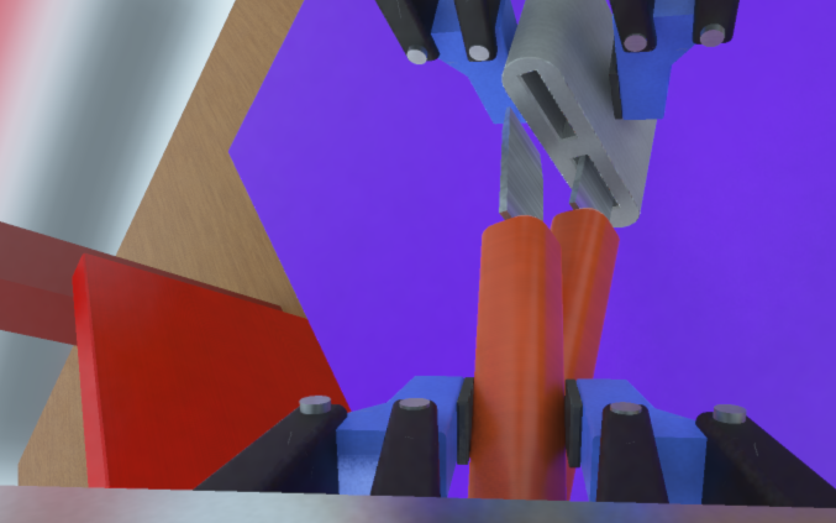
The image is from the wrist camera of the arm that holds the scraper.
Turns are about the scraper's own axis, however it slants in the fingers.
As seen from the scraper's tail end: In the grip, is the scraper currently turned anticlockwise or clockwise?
anticlockwise
